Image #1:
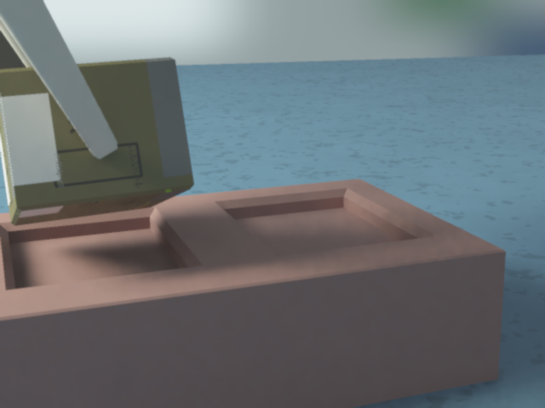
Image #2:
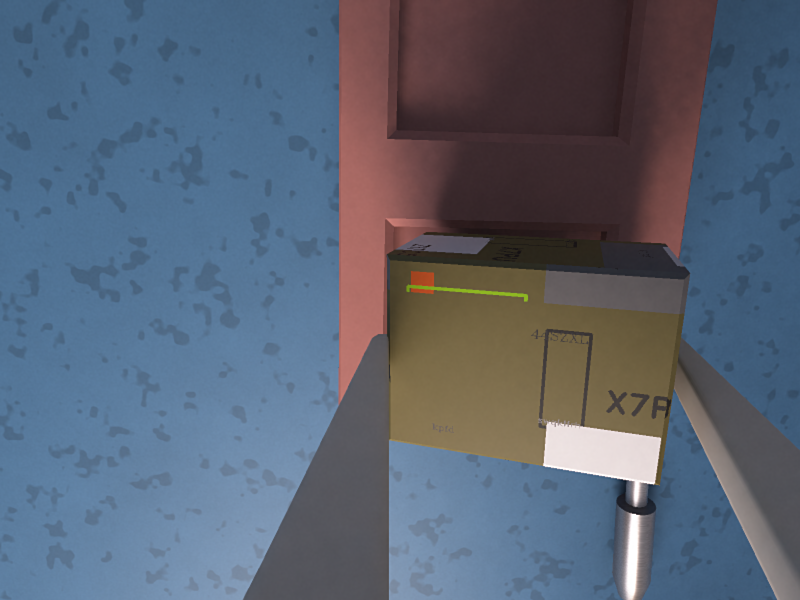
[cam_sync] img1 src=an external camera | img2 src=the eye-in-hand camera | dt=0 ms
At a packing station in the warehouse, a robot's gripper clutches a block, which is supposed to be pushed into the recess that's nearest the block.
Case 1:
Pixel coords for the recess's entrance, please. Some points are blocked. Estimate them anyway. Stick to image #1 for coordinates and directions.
(92, 242)
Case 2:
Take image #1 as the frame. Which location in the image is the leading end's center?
(95, 209)
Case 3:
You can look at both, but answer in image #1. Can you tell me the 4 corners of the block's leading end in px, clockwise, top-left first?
(21, 211), (190, 189), (150, 207), (15, 225)
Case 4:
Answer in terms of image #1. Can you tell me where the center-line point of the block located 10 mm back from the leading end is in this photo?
(89, 166)
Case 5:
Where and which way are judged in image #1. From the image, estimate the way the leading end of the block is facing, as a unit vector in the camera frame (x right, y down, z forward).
[0.15, 0.99, -0.04]
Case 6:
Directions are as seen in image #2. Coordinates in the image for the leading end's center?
(533, 319)
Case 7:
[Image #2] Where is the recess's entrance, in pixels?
(496, 310)
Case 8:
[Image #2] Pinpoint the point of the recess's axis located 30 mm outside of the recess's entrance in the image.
(528, 353)
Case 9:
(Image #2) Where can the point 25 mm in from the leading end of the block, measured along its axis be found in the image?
(521, 360)
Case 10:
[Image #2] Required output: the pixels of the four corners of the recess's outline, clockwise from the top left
(393, 227), (610, 232), (592, 386), (390, 383)
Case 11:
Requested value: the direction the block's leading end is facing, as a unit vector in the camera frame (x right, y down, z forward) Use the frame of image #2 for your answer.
[0.30, -0.25, 0.92]
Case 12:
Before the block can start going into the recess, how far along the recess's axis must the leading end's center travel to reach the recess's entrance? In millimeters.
9.8 mm
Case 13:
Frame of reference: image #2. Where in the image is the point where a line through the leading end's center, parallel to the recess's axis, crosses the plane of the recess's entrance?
(522, 307)
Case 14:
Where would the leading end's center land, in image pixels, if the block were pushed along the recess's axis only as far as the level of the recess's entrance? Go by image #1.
(98, 249)
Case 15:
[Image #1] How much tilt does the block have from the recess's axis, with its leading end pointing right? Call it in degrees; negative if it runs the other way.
4
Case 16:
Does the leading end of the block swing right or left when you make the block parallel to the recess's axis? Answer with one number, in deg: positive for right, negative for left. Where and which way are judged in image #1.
-4
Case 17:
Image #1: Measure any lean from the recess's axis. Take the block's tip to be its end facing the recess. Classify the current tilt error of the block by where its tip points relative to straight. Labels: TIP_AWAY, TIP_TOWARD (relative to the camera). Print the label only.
TIP_TOWARD
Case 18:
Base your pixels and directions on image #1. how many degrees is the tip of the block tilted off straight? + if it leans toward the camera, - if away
+18°
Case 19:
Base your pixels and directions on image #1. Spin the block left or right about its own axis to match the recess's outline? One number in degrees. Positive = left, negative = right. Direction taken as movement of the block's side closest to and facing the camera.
1
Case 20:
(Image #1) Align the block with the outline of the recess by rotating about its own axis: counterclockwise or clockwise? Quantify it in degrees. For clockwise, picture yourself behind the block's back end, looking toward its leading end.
Clockwise, 1 degree
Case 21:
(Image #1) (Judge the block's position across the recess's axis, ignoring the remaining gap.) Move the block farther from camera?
Yes
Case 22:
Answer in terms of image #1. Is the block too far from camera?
No
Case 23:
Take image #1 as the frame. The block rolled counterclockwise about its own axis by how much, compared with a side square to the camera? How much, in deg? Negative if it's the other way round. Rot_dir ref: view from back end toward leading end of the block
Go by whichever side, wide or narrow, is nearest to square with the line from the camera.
7
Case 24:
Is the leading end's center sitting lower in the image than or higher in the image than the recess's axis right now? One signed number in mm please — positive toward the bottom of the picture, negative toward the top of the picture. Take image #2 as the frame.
-0.5
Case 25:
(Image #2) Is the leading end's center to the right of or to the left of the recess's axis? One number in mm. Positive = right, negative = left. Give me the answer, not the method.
6.1
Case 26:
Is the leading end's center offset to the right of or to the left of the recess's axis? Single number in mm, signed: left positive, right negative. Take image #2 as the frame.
-6.1
